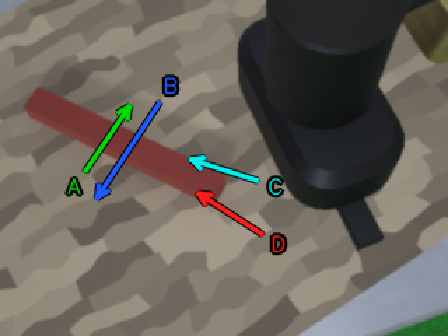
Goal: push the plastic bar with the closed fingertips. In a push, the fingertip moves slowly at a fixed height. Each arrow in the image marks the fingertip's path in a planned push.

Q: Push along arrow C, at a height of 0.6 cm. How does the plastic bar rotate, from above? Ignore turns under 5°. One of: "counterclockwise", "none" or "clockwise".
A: none
